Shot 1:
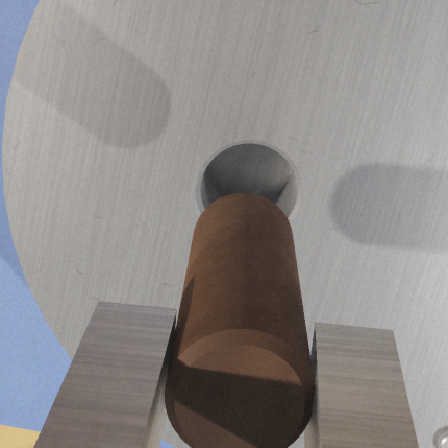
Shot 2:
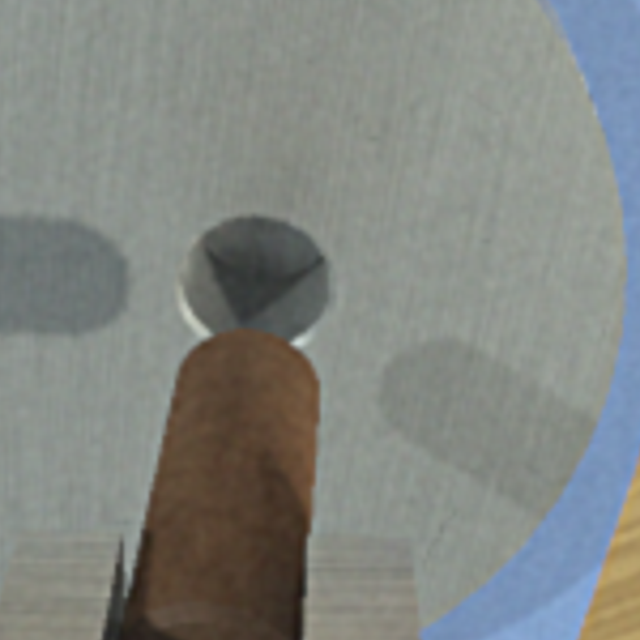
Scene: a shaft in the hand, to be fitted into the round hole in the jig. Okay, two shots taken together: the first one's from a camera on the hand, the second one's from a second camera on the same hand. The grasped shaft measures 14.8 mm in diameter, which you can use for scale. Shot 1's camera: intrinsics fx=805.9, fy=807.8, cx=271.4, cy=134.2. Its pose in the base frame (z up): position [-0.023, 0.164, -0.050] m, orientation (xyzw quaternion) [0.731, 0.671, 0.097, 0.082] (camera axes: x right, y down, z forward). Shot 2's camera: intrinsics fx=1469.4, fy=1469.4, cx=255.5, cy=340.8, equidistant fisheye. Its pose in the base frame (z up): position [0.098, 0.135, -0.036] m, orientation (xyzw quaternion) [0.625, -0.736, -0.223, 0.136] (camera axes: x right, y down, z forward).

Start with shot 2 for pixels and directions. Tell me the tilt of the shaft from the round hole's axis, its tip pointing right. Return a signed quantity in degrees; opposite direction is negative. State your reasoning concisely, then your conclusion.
Tip at (248, 386)
30 mm back along its center line: (221, 574)
If it were straight, that would be at (219, 572)
The difference has a component of 1.8 px right
At about 11.79 px/mm, that's 1.8 / 11.79 = 0.2 mm
Its rear end leans asin(0.2 / 30) = 0° that way
Answer: 0

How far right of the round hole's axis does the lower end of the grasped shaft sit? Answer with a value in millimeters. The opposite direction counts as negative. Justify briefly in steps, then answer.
Tip at (248, 386), round hole at (255, 287)
Gap along the axis ≈ 21.7 mm
Pushed straight in, it lands at (264, 287)
Its miss has a component of 8.7 px right
Scale that way ≈ 8.73 px/mm
Offset = 8.7 / 8.73 = 1.0 mm
Answer: 1.0

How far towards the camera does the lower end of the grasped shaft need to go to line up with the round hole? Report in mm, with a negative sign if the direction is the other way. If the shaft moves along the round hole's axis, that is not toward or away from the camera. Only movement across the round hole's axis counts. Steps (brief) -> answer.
Shot 2: tip at (248, 386), round hole at (255, 287)
Shot 1: tip at (243, 238), round hole at (249, 192)
Let g be the gap along the axis, d the offset away from shot 2's camera, and s the offset to the right in shot 2
s ≈ 1.0 mm
In shot 2 it looks 10.1 mm out along the axis: 0.47 g + 0.88 d - 0.01 s = 10.1
In shot 1 it looks 6.8 mm out along the axis: 0.32 g - 0.92 d - 0.23 s = 6.8
Solving: g = 21.7 mm, d = -0.1 mm
Answer: -0.1
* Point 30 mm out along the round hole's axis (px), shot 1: (250, 261)
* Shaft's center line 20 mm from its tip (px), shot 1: (241, 297)
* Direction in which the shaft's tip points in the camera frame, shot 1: [-0.03, -0.24, 0.97]
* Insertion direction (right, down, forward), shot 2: [0.08, -0.50, 0.86]
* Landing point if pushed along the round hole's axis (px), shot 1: (243, 191)

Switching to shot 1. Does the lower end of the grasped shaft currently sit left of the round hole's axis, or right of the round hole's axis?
Left
